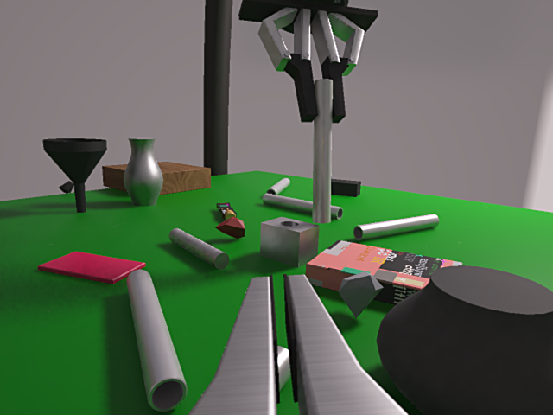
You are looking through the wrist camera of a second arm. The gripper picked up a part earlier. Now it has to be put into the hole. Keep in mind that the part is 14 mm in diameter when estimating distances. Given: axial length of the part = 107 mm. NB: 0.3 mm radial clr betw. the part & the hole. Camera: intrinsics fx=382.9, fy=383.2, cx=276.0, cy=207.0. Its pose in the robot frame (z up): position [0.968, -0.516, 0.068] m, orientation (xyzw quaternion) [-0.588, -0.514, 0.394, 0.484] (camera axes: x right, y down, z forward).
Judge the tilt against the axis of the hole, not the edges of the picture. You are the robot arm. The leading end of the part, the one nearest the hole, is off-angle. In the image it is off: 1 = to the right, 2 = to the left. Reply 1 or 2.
1
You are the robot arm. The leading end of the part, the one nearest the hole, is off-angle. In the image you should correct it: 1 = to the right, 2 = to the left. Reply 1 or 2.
2
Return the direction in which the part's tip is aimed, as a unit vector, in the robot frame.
[0.11, 0.02, -0.99]
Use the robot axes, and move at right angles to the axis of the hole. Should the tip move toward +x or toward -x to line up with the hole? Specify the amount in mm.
Unclear from this view: somewhere between 2 mm -x and 9 mm +x. A closer look or another angle would help.
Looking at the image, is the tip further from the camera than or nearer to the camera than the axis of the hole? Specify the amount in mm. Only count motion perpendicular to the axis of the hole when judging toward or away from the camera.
Can't tell exactly from this view: probably between 2 mm nearer and 10 mm further. A closer look or another angle would help.
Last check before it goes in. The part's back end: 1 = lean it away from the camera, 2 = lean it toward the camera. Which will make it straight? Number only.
2
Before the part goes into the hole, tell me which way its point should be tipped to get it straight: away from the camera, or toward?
Away
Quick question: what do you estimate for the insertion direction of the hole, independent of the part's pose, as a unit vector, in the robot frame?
[0.00, 0.00, -1.00]
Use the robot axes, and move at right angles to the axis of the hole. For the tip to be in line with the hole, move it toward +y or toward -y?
-y
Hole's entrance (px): [289, 223]
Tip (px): [321, 221]
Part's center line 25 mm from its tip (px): [321, 190]
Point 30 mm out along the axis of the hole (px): [291, 185]
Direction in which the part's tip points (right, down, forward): [0.00, 0.99, 0.12]
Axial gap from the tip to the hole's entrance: 1 mm
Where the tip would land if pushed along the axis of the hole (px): [321, 223]
